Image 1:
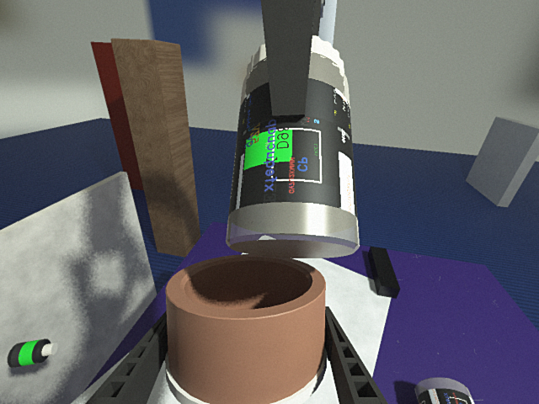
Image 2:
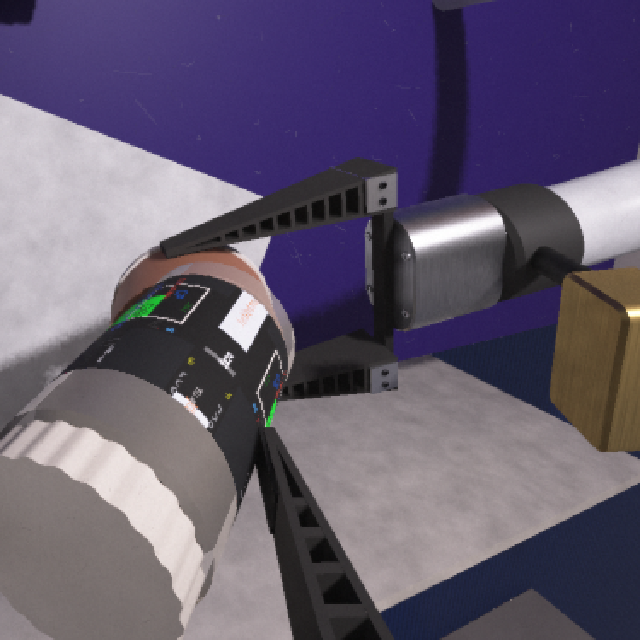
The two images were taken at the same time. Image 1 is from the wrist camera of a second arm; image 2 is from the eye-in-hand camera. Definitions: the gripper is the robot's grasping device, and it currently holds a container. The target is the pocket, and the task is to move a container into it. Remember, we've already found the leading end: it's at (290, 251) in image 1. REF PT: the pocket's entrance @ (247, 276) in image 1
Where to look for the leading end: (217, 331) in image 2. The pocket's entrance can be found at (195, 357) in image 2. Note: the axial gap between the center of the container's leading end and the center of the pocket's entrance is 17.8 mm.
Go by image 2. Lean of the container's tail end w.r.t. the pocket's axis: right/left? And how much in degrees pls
left, 24 deg

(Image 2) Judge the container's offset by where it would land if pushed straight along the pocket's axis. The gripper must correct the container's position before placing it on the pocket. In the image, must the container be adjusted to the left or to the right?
To the left

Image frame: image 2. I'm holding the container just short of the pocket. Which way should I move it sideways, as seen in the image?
Left.

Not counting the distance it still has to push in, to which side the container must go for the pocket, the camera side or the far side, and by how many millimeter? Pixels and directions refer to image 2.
To the far side, 22.9 mm.

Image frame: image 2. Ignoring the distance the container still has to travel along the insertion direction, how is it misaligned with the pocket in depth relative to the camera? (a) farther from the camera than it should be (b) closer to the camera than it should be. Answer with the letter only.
b
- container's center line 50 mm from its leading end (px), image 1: (292, 161)
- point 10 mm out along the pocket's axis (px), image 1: (247, 258)
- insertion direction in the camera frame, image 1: [0.00, 1.00, 0.09]
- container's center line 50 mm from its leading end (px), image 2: (167, 406)
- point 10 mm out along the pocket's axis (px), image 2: (196, 369)
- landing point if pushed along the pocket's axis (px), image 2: (214, 311)
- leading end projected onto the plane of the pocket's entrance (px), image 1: (290, 285)

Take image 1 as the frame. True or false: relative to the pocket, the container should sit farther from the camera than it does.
True
